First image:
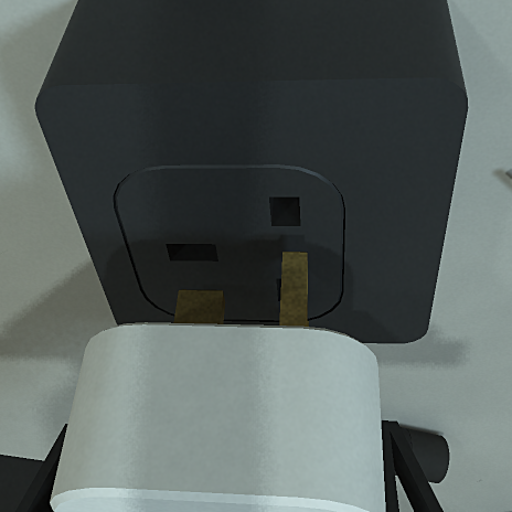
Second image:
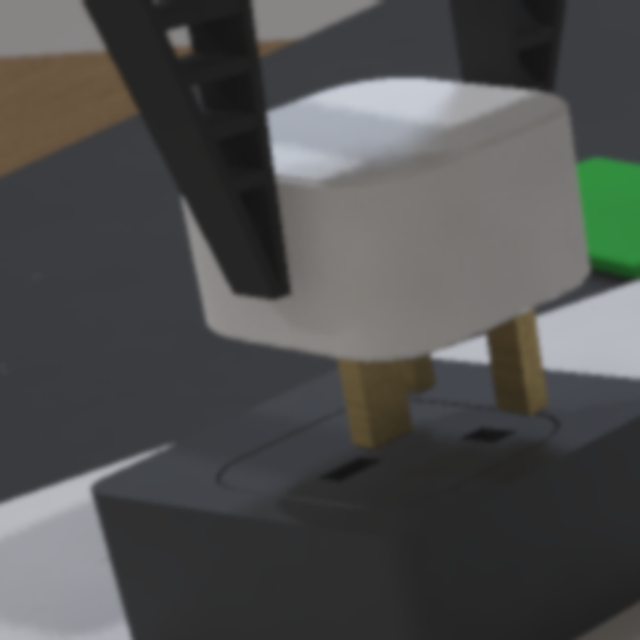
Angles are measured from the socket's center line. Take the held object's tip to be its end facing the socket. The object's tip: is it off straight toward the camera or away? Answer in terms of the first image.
Toward, by 3°.

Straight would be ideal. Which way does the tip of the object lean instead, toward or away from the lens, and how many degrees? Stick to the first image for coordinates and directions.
Toward the lens, 3°

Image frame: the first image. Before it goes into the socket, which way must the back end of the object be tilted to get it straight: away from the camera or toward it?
The back end must be tilted 3° toward the camera.

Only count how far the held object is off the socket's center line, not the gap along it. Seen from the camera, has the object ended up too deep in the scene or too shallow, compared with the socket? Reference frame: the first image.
Too deep

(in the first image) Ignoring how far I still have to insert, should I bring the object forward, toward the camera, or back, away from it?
I should bring it forward.

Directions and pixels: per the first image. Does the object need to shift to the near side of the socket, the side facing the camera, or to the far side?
near

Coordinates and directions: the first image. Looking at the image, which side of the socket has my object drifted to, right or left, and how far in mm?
Right, 2.5 mm

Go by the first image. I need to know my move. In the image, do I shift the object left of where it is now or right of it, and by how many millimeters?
Left of it, 2.5 mm
